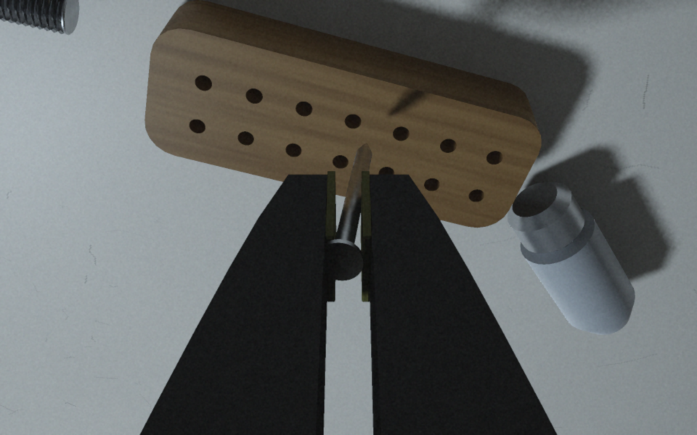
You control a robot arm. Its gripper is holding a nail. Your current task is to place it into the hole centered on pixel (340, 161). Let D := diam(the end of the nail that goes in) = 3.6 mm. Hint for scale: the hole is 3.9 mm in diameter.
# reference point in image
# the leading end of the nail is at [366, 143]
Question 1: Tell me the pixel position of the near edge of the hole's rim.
[340, 155]
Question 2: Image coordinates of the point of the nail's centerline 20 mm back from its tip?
[357, 185]
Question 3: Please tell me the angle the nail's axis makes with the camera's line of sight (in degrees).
25 degrees
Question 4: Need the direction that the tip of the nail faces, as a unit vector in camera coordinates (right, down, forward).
[0.12, -0.51, 0.85]
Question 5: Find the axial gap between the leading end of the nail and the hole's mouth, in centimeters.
0.65 cm
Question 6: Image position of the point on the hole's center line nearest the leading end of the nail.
[338, 176]
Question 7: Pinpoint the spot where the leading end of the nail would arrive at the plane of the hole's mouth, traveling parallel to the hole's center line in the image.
[367, 129]
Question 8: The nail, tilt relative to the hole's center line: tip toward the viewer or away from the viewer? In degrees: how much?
Away, 6 degrees
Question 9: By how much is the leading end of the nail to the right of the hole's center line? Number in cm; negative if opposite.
0.57
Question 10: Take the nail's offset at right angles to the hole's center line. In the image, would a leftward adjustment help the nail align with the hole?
Yes
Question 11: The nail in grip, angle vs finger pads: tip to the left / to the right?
Right
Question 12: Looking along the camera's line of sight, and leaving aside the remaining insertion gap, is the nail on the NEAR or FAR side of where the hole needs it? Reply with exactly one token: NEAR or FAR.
NEAR
